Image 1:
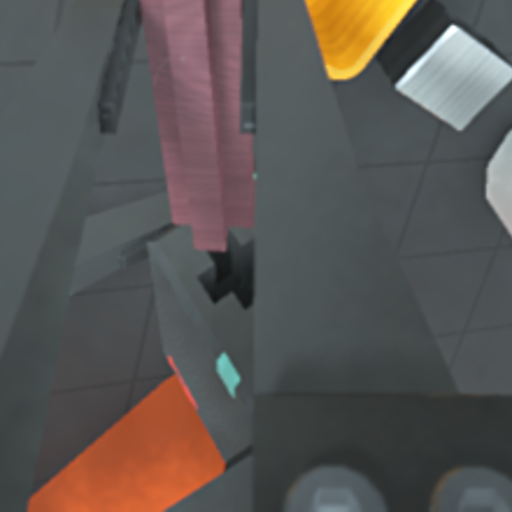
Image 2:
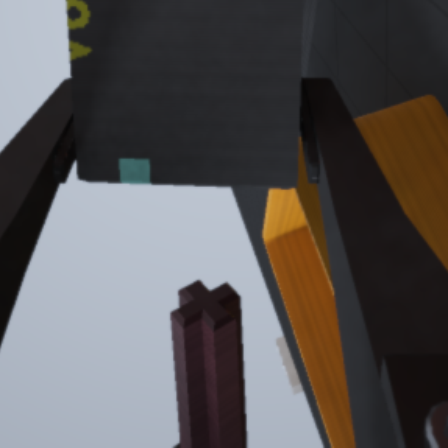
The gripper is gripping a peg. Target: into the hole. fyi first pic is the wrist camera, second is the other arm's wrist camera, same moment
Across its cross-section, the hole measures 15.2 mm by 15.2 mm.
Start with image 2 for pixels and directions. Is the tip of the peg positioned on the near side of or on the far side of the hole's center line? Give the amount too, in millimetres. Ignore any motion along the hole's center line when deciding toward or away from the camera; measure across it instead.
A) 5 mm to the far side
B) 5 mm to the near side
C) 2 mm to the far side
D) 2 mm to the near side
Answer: B

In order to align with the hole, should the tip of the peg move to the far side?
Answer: yes

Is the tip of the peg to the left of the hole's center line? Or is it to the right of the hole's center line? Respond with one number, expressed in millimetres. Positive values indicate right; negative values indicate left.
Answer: -3

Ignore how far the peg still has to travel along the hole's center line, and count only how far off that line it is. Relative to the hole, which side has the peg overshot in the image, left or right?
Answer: Left

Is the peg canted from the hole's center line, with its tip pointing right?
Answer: no

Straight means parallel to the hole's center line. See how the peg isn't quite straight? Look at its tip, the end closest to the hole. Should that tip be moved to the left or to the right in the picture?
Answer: Right
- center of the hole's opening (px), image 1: (237, 268)
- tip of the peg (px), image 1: (215, 214)
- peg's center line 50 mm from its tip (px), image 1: (195, 19)
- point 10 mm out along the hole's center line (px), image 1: (236, 243)
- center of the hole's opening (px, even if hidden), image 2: (218, 157)
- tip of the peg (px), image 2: (205, 300)
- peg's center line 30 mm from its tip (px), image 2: (212, 417)
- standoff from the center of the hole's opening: 30 mm
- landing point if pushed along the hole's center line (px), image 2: (204, 171)
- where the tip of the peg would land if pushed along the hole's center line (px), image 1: (219, 293)

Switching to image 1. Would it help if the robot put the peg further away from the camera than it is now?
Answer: Yes
